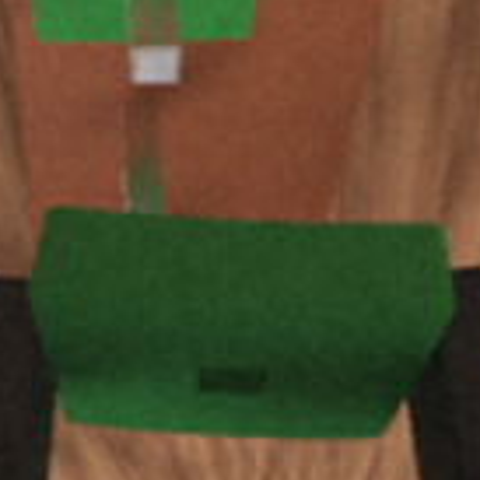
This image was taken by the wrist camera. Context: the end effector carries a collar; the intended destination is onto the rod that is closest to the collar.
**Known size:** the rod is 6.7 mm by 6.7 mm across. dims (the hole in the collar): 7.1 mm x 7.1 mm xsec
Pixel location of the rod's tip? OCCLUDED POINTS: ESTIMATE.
[156, 68]
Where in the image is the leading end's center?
[236, 308]
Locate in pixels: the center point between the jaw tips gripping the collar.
[233, 316]
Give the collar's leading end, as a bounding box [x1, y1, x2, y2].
[43, 201, 448, 375]
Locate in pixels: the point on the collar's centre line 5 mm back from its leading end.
[233, 348]
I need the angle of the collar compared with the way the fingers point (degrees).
5
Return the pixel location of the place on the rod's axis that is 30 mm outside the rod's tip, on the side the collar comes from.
[173, 241]
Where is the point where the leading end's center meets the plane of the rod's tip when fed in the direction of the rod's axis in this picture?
[198, 72]
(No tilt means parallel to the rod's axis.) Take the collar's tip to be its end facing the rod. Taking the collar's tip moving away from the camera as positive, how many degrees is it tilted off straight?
-3°
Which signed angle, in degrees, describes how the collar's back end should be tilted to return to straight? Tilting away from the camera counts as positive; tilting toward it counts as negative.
-3°
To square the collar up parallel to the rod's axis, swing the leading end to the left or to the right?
Left
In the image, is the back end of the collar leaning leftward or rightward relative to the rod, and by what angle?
Leftward, 10°
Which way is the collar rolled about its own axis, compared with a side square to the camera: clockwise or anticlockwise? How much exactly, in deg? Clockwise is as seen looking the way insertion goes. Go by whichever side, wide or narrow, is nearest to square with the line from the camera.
2 degrees clockwise
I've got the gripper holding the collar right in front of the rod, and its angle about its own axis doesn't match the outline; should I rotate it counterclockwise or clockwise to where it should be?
Rotate it 2° clockwise.
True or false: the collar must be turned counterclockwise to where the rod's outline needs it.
False
